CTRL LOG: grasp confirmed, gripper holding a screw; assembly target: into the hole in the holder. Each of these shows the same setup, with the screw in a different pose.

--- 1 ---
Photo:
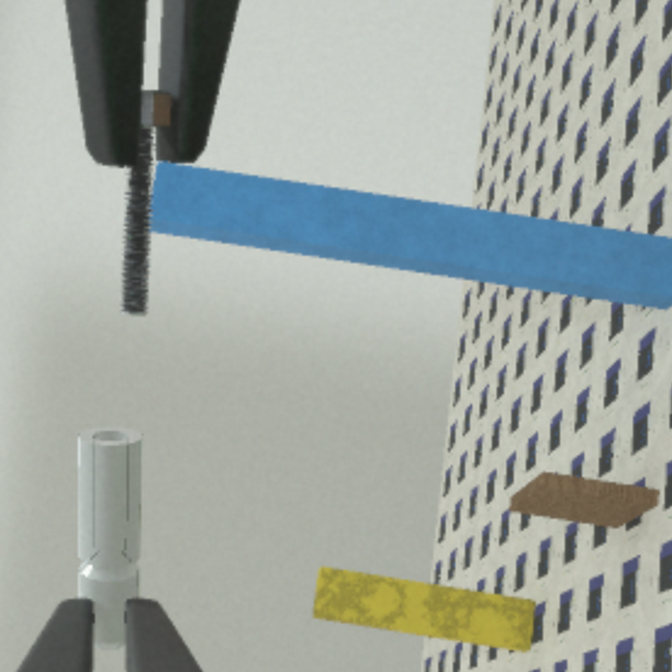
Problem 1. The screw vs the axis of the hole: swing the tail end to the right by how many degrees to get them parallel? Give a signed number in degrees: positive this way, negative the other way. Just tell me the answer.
-1.8

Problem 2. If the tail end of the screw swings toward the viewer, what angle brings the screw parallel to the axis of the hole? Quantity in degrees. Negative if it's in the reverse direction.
1.8

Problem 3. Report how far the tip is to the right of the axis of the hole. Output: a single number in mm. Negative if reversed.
2.3
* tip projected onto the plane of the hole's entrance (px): (132, 428)
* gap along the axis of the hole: 12.0 mm

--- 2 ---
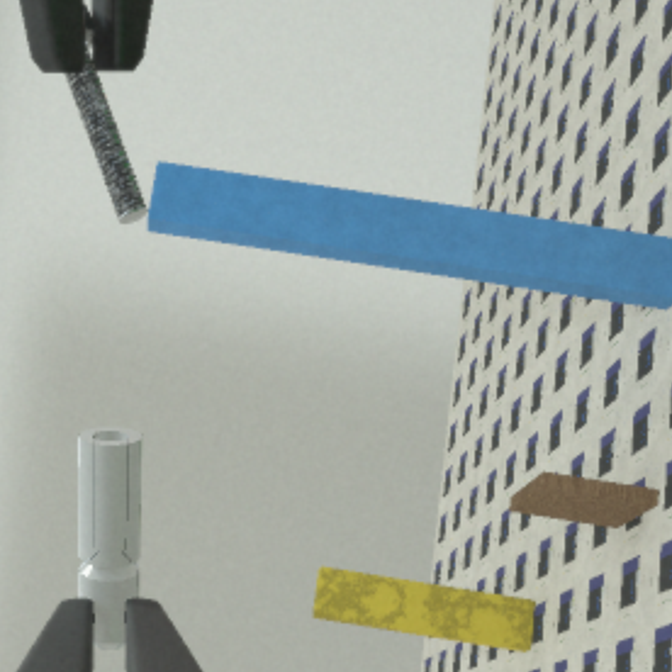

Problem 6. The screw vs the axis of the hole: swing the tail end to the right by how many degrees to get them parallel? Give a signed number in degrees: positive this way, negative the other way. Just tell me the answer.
20.1

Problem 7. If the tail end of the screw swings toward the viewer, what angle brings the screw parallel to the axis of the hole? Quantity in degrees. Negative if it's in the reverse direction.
27.8

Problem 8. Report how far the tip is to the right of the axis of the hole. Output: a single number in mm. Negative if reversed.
2.2
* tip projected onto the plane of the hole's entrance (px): (131, 444)
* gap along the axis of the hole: 22.0 mm

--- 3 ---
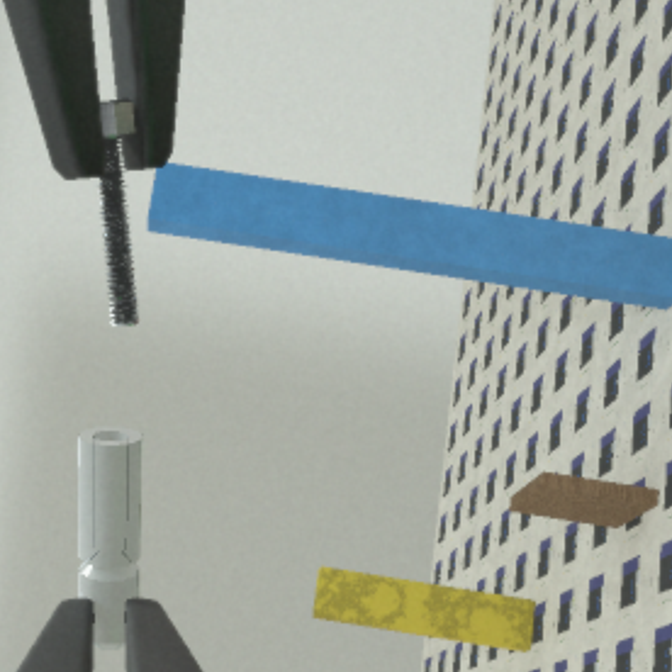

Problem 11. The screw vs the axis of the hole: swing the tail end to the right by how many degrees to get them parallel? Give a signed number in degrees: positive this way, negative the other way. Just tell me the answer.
6.2

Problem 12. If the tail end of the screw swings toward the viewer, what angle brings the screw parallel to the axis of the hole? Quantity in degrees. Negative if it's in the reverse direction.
2.1

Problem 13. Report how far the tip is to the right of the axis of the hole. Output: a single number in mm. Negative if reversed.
1.5
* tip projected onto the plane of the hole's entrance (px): (124, 431)
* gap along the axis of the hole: 11.2 mm

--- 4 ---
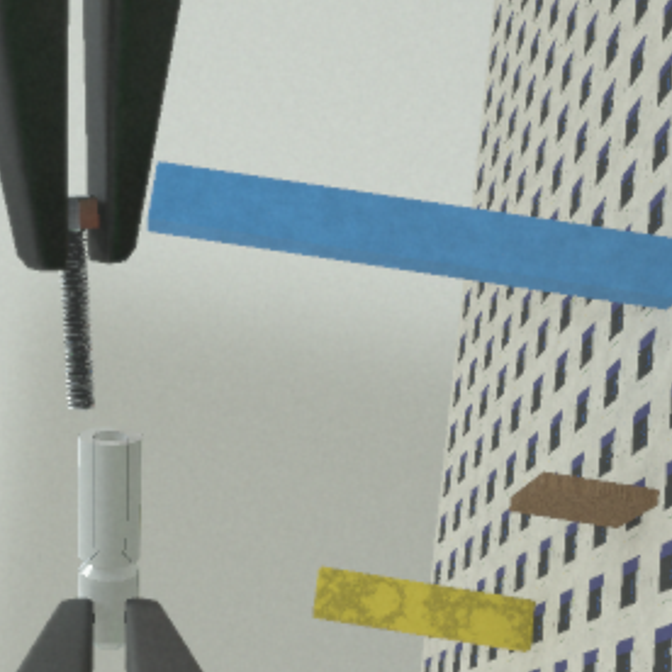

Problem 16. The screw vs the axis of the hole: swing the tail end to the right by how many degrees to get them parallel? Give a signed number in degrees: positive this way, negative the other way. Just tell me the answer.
2.8

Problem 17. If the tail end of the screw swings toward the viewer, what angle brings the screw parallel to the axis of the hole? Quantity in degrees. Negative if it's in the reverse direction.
3.3

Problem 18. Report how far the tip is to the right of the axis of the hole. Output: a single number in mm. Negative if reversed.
-3.0
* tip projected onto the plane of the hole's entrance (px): (81, 432)
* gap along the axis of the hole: 2.6 mm

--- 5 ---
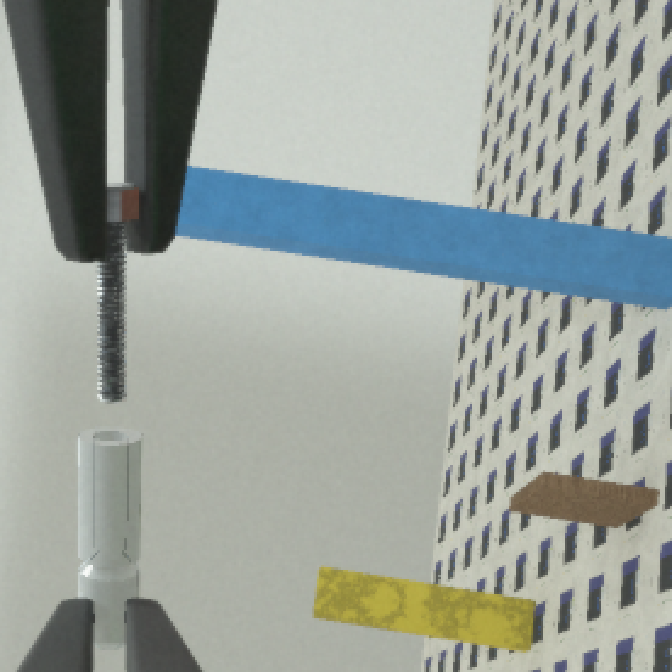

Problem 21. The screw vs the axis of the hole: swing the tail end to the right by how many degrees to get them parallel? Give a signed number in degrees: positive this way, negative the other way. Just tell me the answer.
0.6

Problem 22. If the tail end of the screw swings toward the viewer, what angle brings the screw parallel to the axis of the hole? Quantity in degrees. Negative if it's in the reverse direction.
-0.1

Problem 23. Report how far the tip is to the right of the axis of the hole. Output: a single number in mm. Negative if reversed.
0.2
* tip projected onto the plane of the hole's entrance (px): (112, 435)
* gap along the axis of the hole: 3.8 mm

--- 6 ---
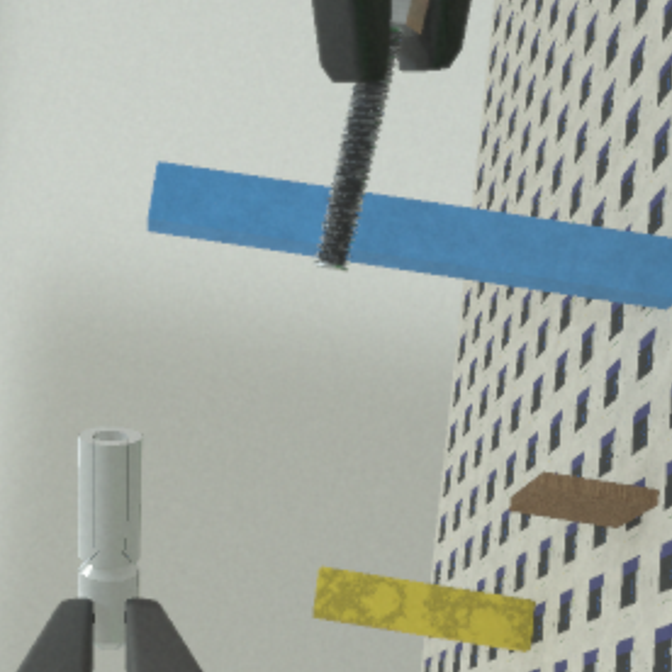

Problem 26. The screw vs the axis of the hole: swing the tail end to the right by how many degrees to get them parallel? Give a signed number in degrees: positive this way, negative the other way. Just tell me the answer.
-9.5

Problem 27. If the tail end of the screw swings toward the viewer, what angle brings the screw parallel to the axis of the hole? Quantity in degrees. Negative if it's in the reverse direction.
9.9

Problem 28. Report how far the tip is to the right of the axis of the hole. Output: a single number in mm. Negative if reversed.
19.1
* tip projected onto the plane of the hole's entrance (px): (311, 506)
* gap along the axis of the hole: 20.1 mm

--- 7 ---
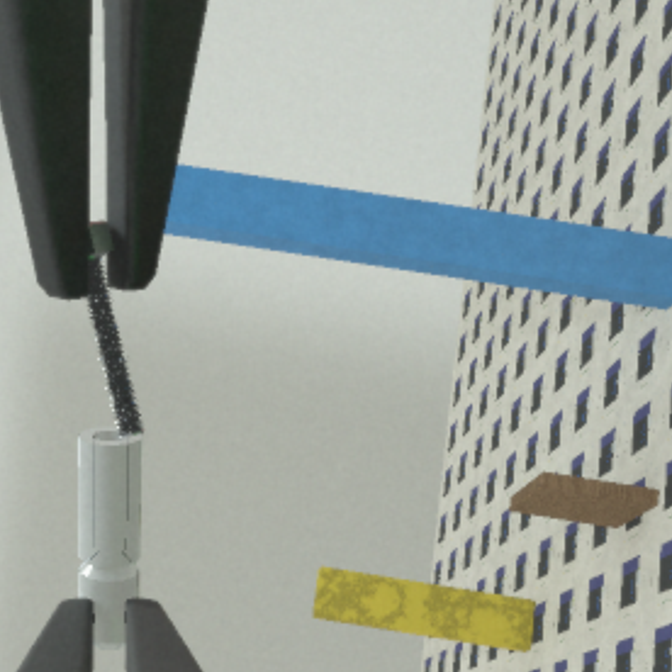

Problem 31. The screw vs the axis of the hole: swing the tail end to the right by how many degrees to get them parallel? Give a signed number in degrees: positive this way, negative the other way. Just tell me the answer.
14.5

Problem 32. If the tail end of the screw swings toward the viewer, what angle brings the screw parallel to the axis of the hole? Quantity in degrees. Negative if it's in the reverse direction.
11.8

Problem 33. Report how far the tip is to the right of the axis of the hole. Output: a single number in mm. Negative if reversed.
2.2
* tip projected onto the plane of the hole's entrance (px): (132, 443)
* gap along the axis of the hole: 0.9 mm

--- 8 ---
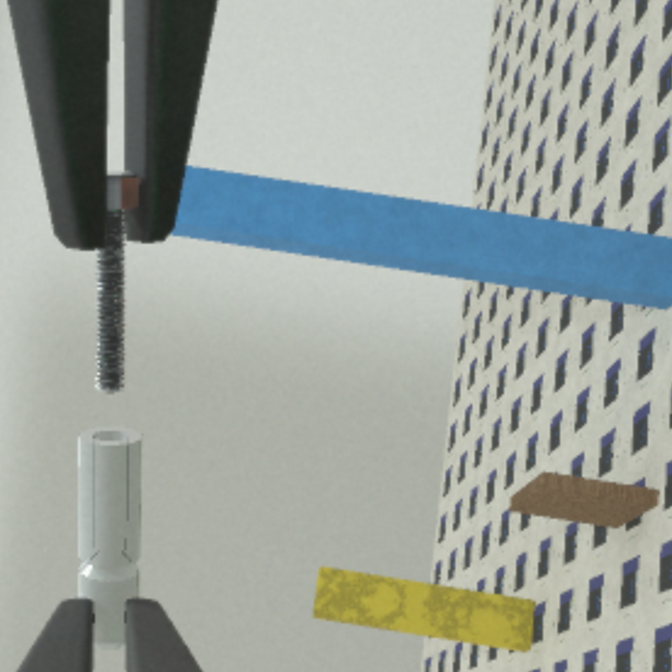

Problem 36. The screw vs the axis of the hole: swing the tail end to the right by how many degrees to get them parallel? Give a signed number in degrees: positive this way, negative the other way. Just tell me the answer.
0.0

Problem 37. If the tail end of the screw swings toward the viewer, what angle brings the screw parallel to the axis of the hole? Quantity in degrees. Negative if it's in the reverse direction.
0.0

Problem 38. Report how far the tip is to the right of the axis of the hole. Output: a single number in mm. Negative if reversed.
0.0
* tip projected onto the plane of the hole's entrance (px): (110, 435)
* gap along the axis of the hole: 4.9 mm
